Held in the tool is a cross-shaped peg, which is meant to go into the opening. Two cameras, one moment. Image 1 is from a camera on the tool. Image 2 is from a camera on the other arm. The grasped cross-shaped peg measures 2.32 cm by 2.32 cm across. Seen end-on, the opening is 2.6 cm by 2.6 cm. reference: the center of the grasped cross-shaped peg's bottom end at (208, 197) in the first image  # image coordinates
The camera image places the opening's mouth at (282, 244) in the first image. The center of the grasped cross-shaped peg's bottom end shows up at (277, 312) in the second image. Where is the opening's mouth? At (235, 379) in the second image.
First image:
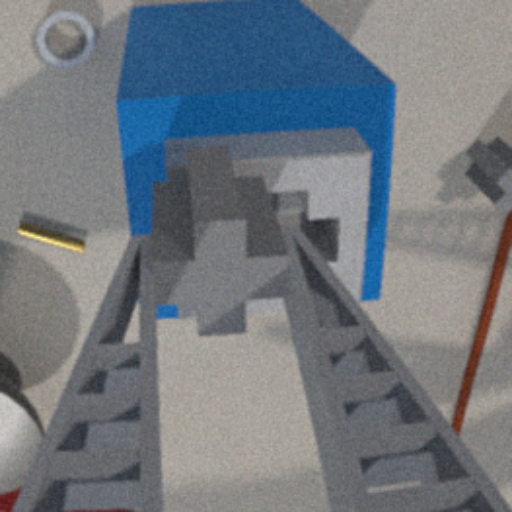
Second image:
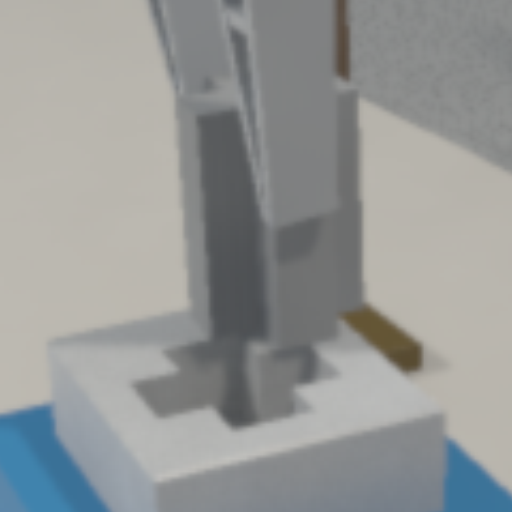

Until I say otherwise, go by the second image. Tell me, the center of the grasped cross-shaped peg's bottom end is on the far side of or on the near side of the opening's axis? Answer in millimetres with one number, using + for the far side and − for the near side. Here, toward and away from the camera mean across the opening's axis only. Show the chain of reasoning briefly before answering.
The second image: leading end at (277, 312), opening at (235, 379)
The first image: leading end at (208, 197), opening at (282, 244)
Let g be the gap along the axis, d the offset away from the second image's camera, and s the offset to the right in the second image
s ≈ 6.2 mm
In the second image it looks 9.1 mm out along the axis: 0.89 g + 0.45 d - 0.01 s = 9.1
In the first image it looks -14.4 mm out along the axis: 0.52 g - 0.53 d - 0.67 s = -14.4
Solving: g = 0.3 mm, d = 19.7 mm
Answer: 19.7
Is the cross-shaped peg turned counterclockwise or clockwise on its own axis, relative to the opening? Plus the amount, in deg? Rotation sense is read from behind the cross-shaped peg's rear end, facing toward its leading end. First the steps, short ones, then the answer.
Across its leading end, its midline runs from (200, 328) to (351, 297)
Matched to the opening, that would run from (201, 329) to (351, 296)
So it's rolled about 1° clockwise
Answer: clockwise, 1°
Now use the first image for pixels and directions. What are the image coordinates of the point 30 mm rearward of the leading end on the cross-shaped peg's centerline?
(219, 272)
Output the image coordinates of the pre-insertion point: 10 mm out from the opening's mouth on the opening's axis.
(290, 268)
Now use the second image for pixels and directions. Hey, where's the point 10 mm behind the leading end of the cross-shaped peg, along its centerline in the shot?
(274, 247)
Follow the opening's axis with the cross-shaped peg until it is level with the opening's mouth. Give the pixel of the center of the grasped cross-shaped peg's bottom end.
(277, 314)
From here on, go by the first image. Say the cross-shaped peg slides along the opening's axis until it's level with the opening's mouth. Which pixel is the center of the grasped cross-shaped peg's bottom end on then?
(208, 197)
